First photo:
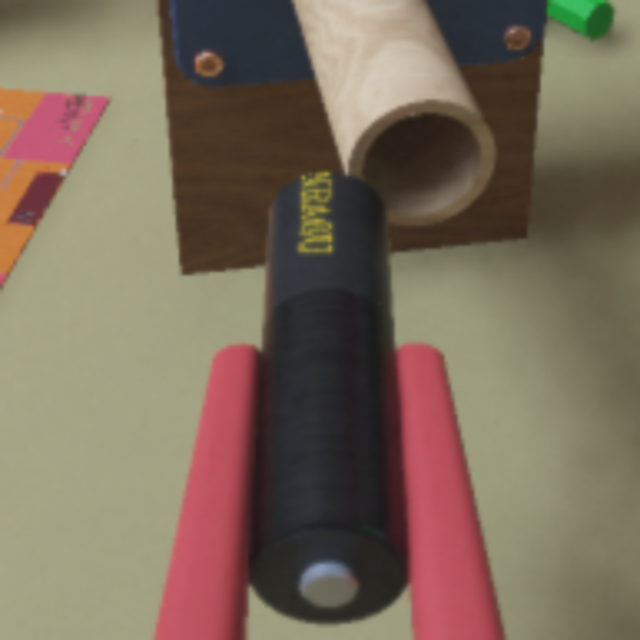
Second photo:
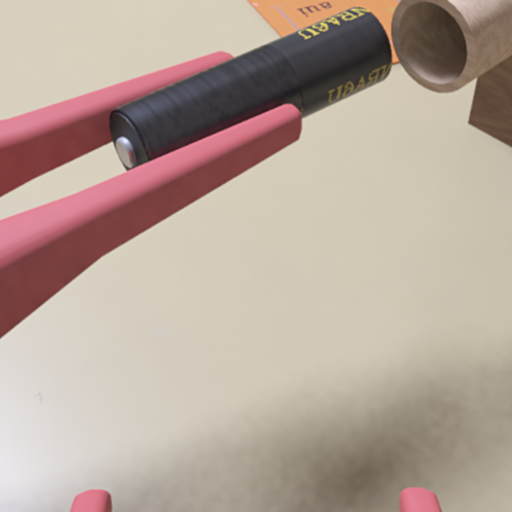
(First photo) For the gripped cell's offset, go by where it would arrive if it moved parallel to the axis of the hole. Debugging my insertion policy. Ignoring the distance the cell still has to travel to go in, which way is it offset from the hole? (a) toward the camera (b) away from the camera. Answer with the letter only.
b

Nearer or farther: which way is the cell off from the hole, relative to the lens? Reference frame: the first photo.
Farther

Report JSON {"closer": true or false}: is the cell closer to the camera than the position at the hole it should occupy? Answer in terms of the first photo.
{"closer": false}

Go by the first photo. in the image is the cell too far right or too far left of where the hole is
too far left

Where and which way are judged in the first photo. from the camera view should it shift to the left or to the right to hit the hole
to the right

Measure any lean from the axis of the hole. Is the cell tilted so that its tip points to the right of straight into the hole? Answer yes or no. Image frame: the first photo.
yes

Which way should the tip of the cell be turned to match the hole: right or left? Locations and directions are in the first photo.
Left
